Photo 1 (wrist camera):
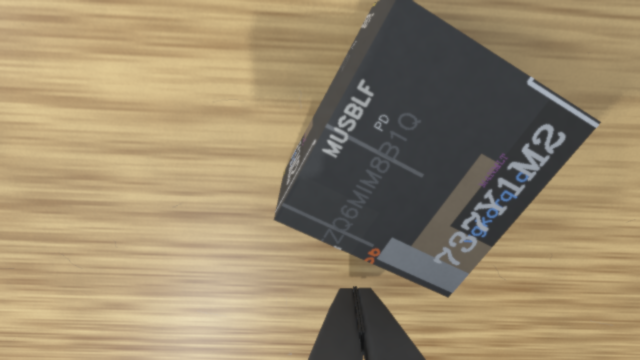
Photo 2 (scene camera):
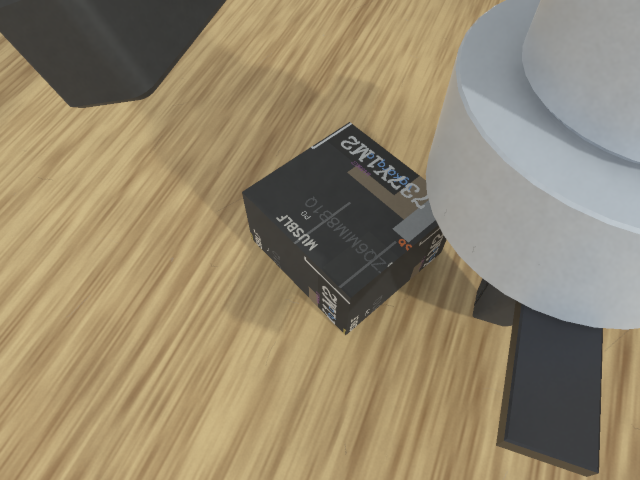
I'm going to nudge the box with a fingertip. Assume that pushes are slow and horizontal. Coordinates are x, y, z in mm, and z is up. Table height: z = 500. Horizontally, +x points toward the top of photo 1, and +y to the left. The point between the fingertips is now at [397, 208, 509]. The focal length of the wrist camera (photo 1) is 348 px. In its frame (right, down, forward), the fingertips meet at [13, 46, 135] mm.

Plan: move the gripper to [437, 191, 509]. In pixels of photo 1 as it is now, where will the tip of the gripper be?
[409, 205]

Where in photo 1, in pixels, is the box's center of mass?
[411, 151]

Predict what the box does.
It slides, and turns counterclockwise by about 20° (seen from above).

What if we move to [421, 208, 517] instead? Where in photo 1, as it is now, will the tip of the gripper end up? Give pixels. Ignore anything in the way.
[359, 260]

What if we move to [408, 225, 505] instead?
[310, 268]
